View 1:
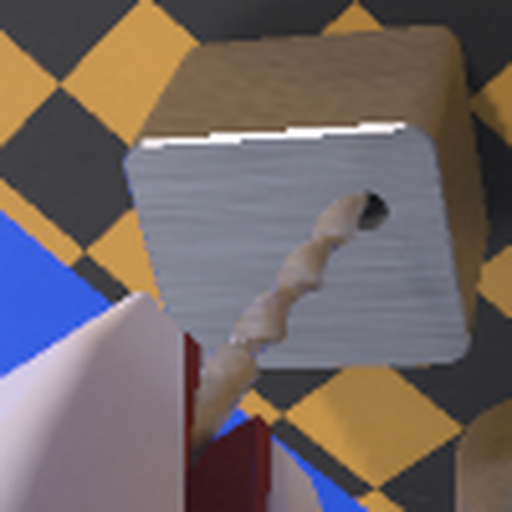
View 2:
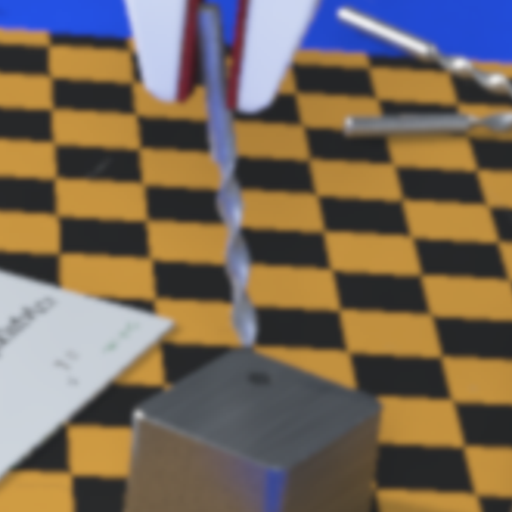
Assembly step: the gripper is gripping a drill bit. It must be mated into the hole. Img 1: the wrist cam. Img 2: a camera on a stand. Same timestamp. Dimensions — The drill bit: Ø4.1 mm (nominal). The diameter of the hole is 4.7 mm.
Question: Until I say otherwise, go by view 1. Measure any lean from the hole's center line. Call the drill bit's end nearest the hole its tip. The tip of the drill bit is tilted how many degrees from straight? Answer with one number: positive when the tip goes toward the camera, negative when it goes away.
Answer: -8°
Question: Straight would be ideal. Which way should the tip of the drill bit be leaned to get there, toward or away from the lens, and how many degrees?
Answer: Toward the lens, 8°
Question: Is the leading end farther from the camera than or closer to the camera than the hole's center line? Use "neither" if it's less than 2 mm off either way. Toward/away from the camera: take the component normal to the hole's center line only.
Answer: closer
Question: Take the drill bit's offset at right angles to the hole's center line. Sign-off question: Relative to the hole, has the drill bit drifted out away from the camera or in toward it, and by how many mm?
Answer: In toward the camera, 4 mm
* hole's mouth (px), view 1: (365, 211)
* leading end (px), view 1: (353, 208)
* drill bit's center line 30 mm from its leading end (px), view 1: (245, 351)
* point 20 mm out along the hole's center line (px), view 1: (328, 331)
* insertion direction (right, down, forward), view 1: [0.20, -0.41, 0.89]
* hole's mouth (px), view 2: (260, 378)
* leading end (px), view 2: (246, 341)
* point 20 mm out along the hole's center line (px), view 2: (272, 269)
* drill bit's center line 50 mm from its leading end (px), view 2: (213, 57)
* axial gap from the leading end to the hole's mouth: 5 mm
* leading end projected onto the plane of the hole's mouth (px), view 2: (243, 370)
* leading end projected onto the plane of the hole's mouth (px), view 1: (362, 179)
